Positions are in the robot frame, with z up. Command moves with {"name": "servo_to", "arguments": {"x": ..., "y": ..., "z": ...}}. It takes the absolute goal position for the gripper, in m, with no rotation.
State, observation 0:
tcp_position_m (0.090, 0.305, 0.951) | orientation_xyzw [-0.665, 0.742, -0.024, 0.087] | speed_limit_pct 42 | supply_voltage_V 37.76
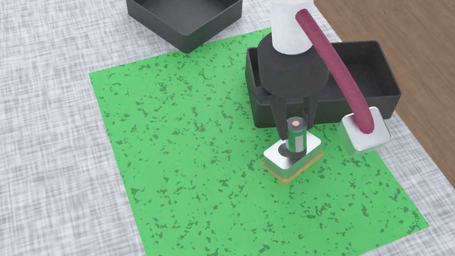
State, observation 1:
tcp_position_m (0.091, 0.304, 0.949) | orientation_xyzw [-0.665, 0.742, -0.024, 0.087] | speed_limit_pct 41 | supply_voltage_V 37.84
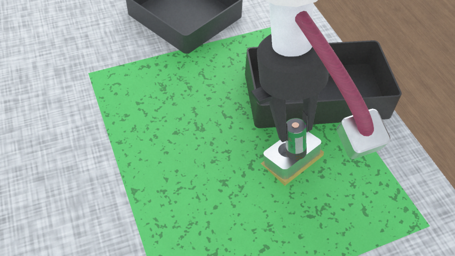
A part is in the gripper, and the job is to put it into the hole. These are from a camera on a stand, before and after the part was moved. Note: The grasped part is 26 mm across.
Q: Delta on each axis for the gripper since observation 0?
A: (0.001, -0.001, -0.002)
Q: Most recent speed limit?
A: 41%
